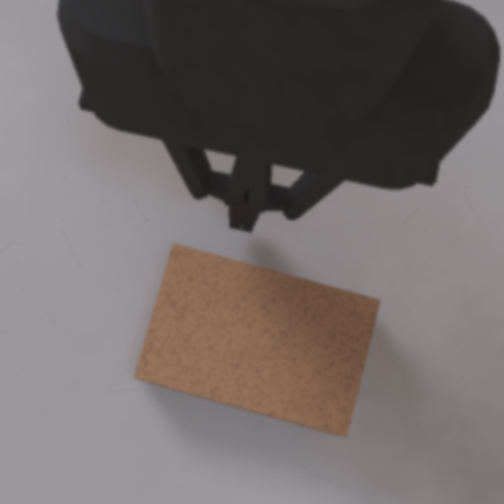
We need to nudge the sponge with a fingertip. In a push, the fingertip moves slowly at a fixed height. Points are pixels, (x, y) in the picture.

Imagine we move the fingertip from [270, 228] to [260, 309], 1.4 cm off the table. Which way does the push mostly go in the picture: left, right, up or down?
down

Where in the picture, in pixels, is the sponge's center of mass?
[256, 341]

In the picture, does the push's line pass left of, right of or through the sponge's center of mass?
Through it

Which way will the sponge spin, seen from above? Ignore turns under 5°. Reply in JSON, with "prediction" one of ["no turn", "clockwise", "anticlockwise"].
{"prediction": "no turn"}
